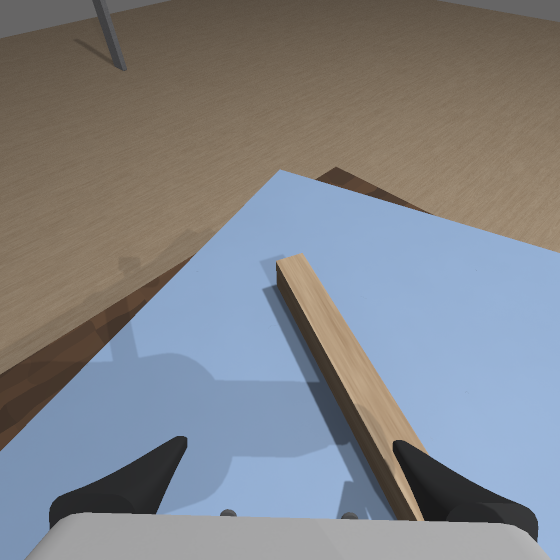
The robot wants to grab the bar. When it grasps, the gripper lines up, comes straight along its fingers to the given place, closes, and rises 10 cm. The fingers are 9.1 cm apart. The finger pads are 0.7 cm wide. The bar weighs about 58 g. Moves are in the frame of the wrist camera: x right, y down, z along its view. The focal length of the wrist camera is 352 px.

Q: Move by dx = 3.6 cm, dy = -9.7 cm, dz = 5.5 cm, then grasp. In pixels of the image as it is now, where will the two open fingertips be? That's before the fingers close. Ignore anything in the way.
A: (270, 240) and (423, 240)

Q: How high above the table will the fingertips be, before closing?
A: 6.2 cm

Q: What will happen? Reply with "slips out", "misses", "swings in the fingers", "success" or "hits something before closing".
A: misses

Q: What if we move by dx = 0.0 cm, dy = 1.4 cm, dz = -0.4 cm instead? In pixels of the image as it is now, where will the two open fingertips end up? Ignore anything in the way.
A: (185, 479) and (395, 483)

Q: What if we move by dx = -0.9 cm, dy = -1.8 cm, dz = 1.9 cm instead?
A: (180, 389) and (362, 392)
